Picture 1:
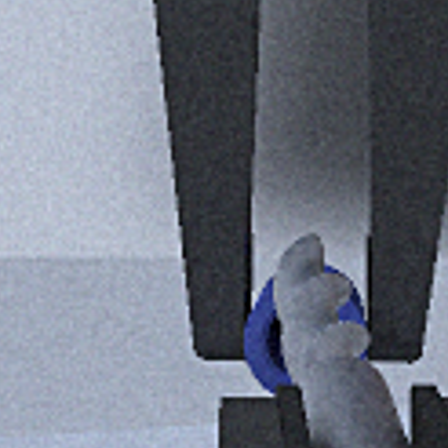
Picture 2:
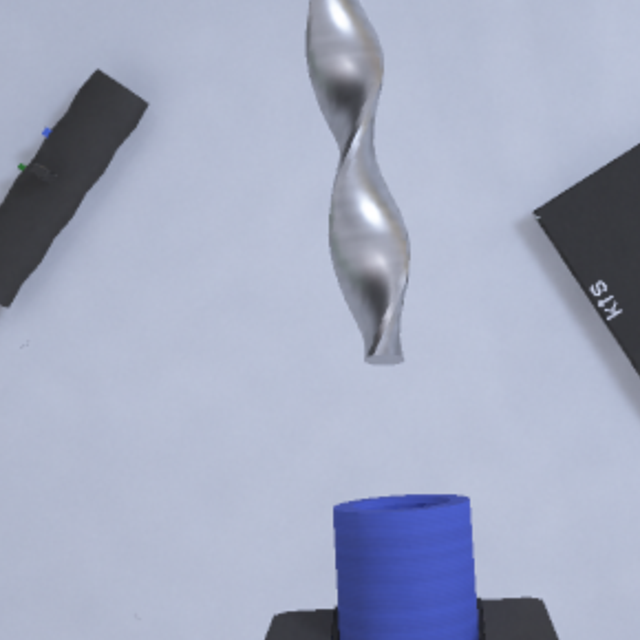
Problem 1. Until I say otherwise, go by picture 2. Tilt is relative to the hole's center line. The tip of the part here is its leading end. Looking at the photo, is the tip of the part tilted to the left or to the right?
To the right.
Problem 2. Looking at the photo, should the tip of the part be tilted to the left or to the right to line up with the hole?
To the left.
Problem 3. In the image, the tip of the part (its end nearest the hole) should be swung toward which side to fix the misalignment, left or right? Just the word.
left
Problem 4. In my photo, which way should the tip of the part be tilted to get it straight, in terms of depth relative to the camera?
Away from the camera
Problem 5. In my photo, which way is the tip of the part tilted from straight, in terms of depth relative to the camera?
Toward the camera
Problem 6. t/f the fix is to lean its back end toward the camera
true
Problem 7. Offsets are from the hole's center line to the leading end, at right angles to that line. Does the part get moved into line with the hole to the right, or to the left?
right
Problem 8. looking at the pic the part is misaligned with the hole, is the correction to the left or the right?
to the right
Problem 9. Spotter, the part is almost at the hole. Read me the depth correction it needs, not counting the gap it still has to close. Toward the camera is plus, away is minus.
-10 mm
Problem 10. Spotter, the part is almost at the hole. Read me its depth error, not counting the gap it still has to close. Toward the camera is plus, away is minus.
+10 mm
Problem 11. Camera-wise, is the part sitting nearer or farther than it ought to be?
nearer
